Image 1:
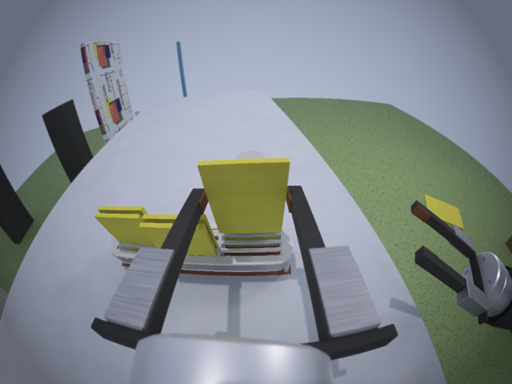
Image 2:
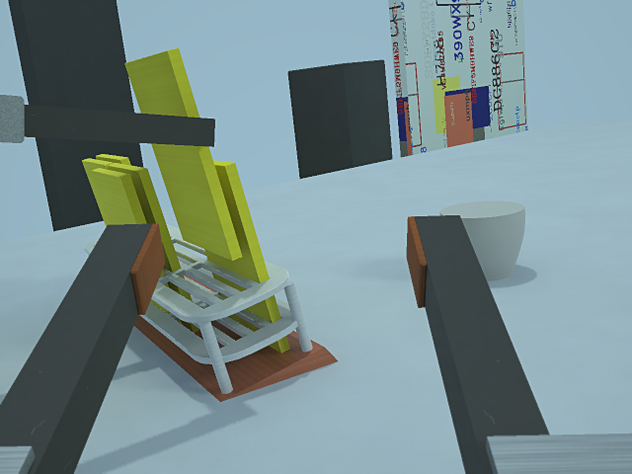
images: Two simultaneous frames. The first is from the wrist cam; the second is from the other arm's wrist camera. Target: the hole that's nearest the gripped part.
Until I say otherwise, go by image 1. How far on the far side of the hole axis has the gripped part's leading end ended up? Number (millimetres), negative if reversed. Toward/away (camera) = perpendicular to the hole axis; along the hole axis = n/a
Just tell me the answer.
0.1

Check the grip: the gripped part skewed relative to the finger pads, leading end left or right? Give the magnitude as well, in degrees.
0 degrees

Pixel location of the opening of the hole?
[250, 237]

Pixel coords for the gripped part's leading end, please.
[250, 231]

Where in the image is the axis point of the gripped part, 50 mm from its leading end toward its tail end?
[246, 199]

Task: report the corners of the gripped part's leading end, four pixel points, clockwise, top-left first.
[219, 229], [281, 228], [281, 232], [219, 233]

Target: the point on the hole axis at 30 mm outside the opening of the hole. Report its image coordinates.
[249, 222]

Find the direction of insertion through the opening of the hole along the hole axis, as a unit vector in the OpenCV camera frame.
[0.03, 0.66, 0.75]

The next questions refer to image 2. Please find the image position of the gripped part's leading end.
[210, 248]

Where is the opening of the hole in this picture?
[219, 275]

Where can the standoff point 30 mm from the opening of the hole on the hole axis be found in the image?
[200, 216]

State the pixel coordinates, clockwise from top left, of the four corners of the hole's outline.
[191, 266], [200, 262], [252, 286], [241, 291]

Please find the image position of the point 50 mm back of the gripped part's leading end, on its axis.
[177, 144]

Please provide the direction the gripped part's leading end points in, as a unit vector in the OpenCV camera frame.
[0.25, 0.92, 0.30]

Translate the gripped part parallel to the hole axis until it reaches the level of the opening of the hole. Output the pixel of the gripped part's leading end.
[219, 275]

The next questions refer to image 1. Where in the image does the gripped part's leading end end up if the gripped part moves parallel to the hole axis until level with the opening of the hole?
[250, 237]
